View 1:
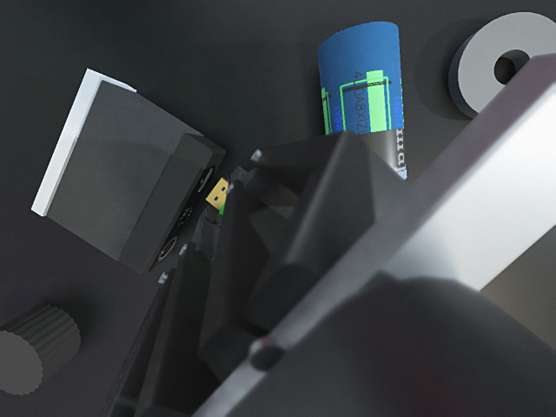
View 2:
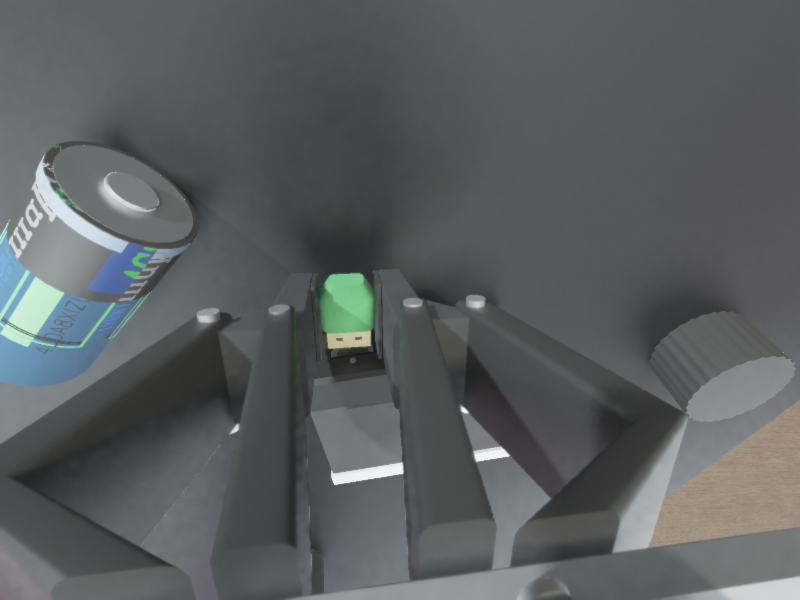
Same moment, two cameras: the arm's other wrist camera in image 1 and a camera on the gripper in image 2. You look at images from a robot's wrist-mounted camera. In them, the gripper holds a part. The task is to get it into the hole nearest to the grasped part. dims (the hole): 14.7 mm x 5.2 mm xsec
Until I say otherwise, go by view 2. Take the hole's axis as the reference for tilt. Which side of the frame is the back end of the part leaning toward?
Right
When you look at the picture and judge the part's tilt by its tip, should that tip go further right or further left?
The tip should go further right.
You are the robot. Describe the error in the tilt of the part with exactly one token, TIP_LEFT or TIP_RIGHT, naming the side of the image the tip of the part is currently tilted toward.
TIP_LEFT
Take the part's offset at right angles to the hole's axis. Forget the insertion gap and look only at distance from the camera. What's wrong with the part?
Too close to the camera.
